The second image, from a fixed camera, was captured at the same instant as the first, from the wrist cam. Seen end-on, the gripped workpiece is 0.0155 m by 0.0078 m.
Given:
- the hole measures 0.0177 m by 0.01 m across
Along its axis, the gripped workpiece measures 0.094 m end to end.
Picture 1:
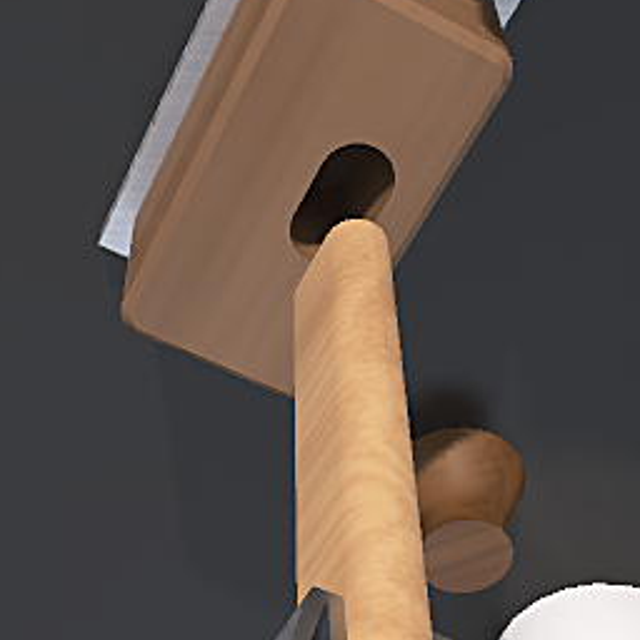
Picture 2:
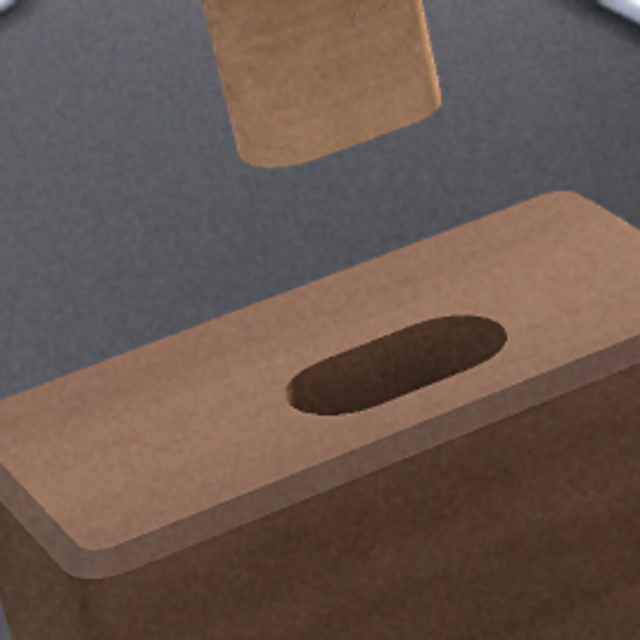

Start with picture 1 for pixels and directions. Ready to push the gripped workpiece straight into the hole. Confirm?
Yes. It's lined up and straight, so guide it straight in.
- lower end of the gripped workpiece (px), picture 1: [340, 275]
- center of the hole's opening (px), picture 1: [341, 205]
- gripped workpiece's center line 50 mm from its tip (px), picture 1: [355, 535]
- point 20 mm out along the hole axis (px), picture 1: [346, 282]
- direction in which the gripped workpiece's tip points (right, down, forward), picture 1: [0.01, -0.69, 0.73]
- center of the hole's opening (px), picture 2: [396, 364]
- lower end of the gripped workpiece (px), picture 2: [340, 126]
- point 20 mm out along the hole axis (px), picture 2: [342, 120]
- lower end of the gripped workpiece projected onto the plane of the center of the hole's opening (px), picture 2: [392, 359]
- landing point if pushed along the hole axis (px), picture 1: [335, 201]
